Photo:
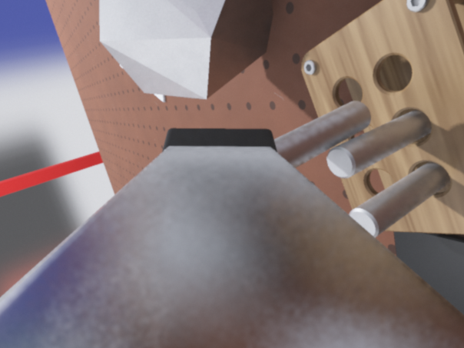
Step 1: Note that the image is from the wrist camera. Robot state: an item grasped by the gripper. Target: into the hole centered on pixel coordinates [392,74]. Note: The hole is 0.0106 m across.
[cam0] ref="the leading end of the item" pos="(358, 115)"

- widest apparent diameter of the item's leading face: 26 px
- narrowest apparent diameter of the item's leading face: 22 px
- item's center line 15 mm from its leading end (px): (321, 134)
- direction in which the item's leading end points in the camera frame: [0.81, -0.41, 0.42]
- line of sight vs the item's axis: 40 degrees
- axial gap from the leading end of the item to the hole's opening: 17 mm
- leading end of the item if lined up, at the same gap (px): (355, 86)
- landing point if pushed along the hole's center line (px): (393, 100)

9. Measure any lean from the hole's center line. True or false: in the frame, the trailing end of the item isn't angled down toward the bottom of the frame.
False

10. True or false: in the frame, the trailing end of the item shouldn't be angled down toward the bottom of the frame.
True

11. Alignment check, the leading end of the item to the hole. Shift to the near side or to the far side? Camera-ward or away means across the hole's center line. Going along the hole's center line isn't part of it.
near side

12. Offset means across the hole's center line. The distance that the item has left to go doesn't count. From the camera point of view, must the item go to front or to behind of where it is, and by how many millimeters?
To front, 2 mm
